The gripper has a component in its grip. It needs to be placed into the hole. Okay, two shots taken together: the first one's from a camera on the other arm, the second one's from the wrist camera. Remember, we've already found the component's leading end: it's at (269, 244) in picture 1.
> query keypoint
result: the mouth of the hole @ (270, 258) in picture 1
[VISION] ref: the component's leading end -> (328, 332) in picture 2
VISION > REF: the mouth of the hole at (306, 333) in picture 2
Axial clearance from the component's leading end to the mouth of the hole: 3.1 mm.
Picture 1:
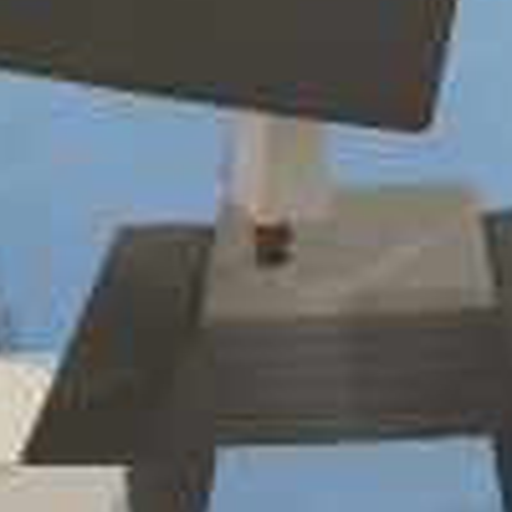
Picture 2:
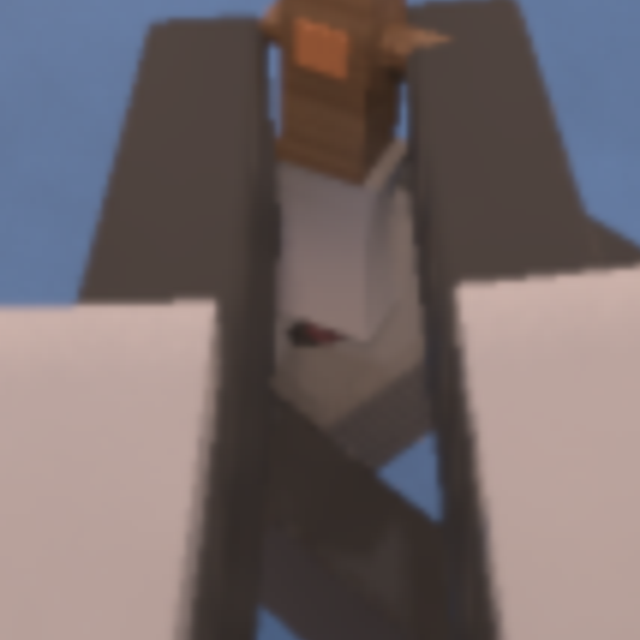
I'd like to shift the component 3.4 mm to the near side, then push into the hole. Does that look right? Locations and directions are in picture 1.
No. That move goes the wrong way. Tilt the component's back end 6 degrees left, pivoting on its leading end. Turn it 23 degrees clockwise, as seen from its back end. Shift the component 3.4 mm to the far side. Then slide it straight in.
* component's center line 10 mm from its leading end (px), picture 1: (276, 149)
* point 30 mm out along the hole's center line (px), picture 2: (287, 135)
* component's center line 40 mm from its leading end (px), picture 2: (343, 28)
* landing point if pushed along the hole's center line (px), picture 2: (329, 350)
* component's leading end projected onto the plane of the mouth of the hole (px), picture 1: (271, 273)
